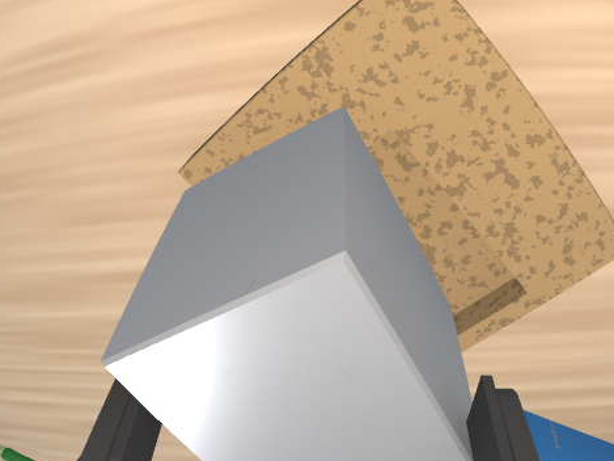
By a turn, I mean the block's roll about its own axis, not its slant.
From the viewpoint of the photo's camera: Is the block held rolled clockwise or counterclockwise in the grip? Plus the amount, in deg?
counterclockwise, 31.2°
